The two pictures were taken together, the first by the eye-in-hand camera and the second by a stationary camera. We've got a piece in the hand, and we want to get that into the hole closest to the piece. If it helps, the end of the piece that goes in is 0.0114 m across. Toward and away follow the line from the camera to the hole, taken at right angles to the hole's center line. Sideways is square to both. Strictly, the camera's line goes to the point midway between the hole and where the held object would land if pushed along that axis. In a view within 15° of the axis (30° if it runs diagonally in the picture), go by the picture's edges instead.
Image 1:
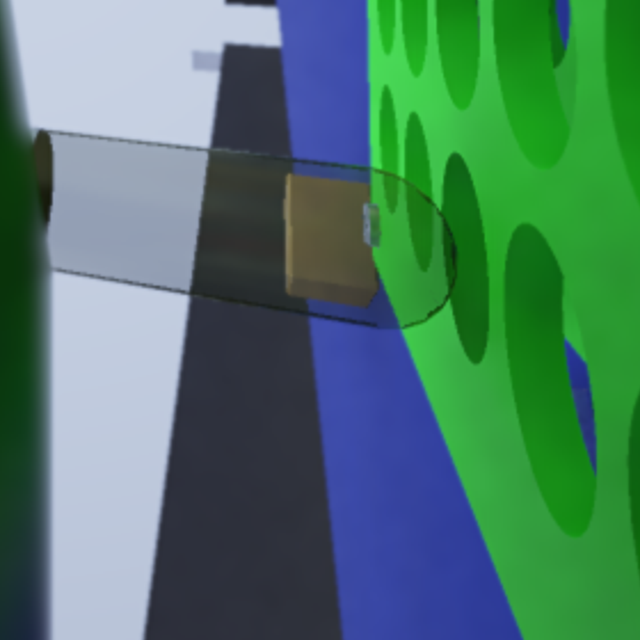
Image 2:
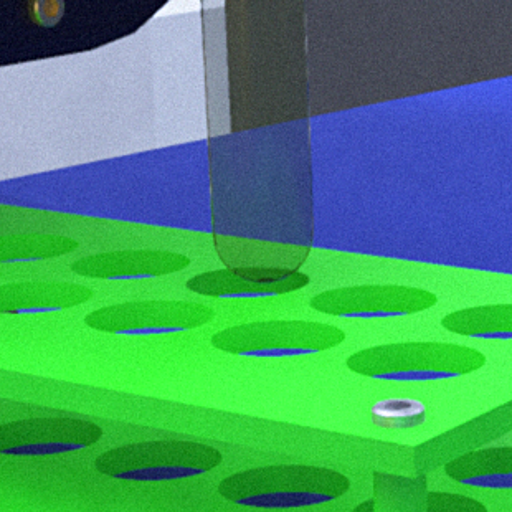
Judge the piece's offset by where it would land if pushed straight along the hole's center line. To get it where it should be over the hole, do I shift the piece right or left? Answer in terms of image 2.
left
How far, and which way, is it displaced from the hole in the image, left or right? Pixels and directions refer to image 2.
2 mm right
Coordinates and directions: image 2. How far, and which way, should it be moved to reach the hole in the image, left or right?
2 mm left
